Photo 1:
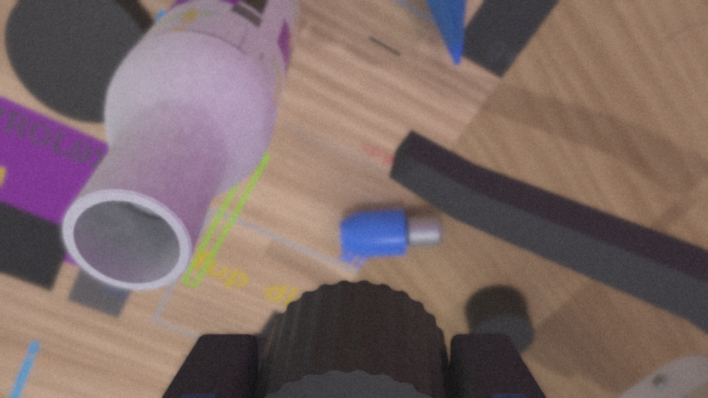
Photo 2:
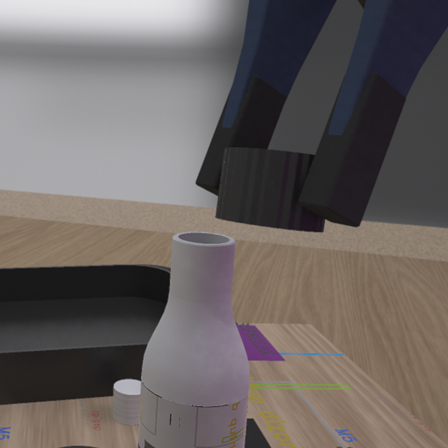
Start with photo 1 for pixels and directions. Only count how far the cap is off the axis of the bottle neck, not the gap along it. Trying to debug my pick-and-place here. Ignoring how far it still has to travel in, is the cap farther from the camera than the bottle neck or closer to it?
Farther
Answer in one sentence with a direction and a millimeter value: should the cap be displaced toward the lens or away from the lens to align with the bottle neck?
It should be displaced 1.9 mm toward the lens.
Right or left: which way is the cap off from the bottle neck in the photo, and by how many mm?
Right, 36.3 mm
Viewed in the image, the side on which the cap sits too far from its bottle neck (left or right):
Right
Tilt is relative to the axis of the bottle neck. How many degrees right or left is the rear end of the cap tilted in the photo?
4° left.
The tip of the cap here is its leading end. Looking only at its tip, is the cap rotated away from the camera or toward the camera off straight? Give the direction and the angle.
Away from the camera, 7°
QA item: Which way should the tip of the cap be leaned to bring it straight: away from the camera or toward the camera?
The tip should be leaned 7° toward the camera.
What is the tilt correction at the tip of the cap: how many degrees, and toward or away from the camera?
7° toward the camera
